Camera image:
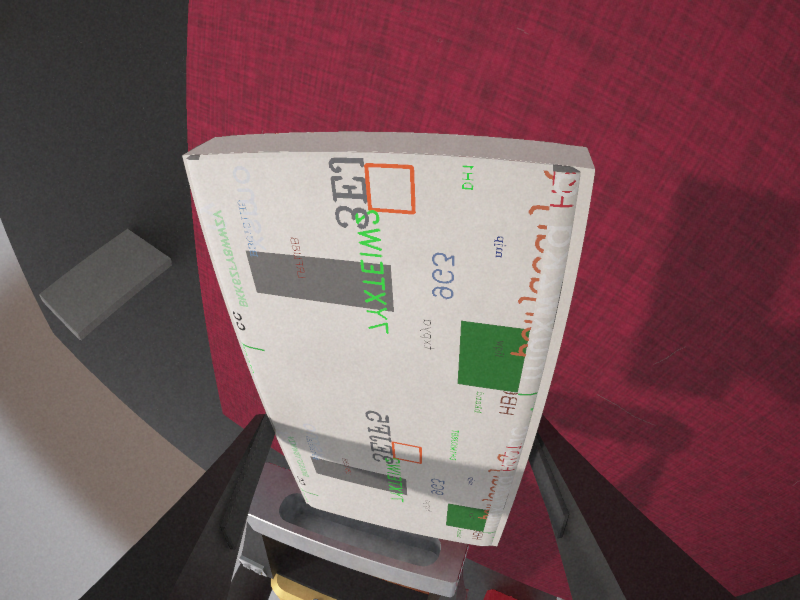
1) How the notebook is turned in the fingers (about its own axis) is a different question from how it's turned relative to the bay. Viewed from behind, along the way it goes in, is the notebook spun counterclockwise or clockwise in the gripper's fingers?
clockwise

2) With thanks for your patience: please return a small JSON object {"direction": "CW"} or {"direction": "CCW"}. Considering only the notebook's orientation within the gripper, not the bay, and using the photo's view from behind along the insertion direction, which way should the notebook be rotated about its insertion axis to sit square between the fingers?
{"direction": "CCW"}

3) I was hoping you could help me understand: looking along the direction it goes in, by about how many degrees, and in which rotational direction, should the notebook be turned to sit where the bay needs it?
3° clockwise

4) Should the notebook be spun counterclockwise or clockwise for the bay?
Clockwise

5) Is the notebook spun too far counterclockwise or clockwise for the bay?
Counterclockwise

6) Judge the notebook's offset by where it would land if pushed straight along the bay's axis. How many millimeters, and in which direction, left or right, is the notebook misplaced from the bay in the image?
16 mm, right

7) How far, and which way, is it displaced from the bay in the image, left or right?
16 mm right

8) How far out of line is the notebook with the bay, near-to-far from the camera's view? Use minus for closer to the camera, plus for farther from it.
-11 mm

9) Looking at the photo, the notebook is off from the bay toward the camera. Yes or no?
Yes

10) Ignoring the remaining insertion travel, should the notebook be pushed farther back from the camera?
Yes.
